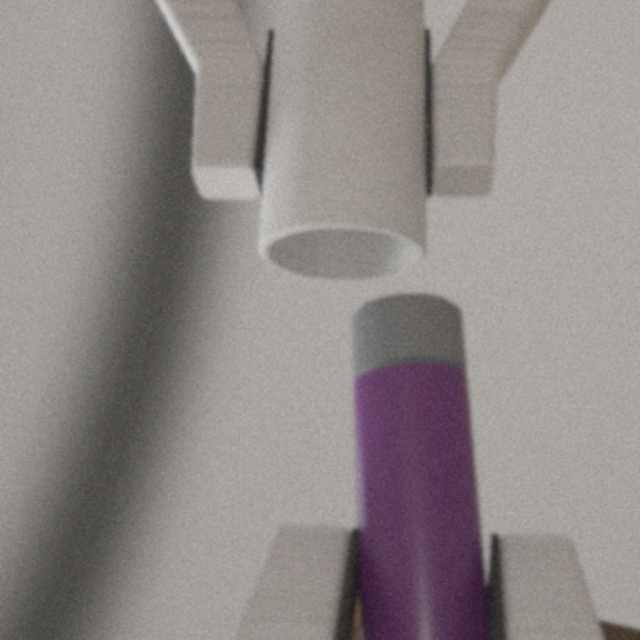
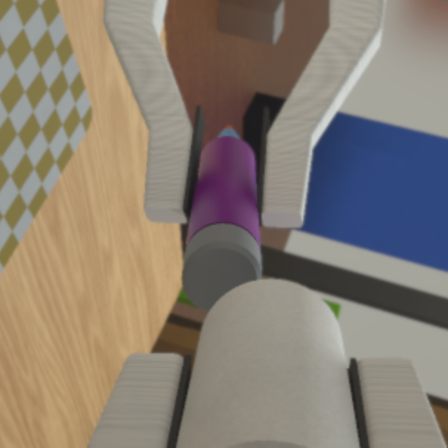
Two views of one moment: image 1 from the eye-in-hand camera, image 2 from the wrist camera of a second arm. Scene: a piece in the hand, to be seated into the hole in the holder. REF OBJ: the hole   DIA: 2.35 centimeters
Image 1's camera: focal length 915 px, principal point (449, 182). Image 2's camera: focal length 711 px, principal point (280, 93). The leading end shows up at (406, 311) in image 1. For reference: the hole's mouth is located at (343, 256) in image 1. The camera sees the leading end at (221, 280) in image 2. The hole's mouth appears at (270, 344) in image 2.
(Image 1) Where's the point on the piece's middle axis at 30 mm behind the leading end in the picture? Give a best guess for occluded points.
(419, 529)
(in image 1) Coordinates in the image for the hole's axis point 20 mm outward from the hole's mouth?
(339, 383)
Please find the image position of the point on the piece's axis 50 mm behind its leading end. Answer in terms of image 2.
(226, 186)
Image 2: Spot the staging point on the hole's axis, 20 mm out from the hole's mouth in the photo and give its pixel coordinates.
(272, 294)
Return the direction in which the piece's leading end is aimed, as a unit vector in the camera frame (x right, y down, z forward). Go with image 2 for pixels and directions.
[0.06, 0.25, -0.97]
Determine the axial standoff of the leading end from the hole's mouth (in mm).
11 mm
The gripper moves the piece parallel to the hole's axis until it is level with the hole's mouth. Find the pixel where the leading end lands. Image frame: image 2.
(216, 307)
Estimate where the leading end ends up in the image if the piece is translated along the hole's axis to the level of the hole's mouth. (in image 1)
(406, 239)
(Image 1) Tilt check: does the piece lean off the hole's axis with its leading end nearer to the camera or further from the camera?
Further
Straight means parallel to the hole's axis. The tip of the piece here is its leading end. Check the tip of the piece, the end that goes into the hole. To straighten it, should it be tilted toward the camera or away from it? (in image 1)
Toward the camera
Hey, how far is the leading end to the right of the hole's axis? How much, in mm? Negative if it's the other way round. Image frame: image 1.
10
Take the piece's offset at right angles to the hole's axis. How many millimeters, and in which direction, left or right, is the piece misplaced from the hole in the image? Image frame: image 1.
10 mm, right
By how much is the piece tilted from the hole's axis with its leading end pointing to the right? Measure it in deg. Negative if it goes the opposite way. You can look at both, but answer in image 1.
-3
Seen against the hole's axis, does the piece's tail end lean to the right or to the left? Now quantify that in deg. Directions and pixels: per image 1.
Right, 3°
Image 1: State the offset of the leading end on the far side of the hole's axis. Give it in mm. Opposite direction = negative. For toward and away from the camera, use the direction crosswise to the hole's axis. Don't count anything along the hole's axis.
-8
